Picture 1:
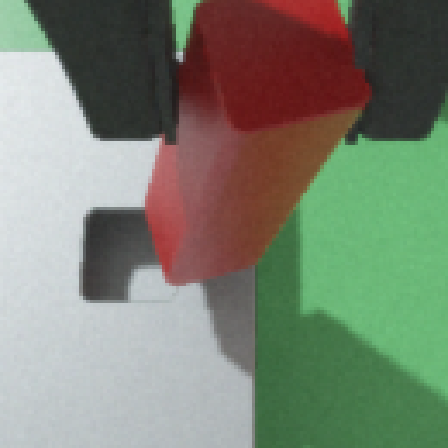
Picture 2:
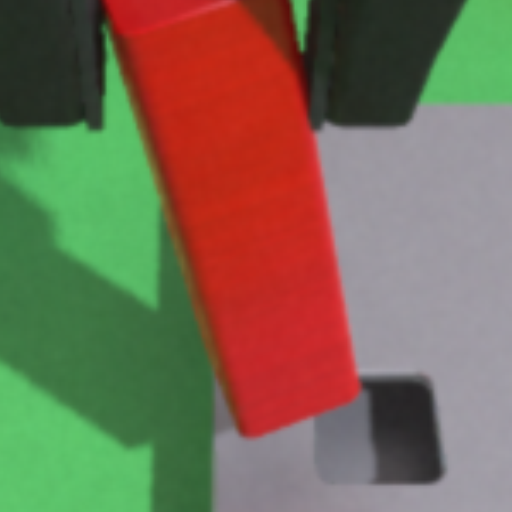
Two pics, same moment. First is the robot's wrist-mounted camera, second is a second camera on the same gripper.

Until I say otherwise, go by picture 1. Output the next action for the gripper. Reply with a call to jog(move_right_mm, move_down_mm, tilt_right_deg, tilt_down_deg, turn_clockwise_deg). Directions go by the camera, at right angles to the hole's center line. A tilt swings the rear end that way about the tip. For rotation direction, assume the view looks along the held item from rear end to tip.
jog(-10.1, 0.4, -10, 1, 17)
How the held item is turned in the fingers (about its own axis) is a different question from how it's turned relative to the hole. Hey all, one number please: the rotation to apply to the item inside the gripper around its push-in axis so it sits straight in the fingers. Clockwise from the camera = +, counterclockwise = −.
18°
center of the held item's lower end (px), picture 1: [201, 229]
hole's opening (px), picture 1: [129, 254]
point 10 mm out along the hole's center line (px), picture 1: [121, 234]
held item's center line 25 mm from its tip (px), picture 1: [231, 164]
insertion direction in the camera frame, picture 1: [0.00, 0.40, 0.92]
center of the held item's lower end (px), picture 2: [281, 368]
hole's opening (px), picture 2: [376, 425]
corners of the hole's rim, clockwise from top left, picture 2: [311, 371], [430, 371], [446, 482], [318, 482]
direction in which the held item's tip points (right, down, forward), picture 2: [0.17, 0.71, 0.68]
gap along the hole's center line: 11.0 mm
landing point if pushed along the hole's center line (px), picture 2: [277, 428]
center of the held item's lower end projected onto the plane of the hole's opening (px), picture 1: [205, 251]
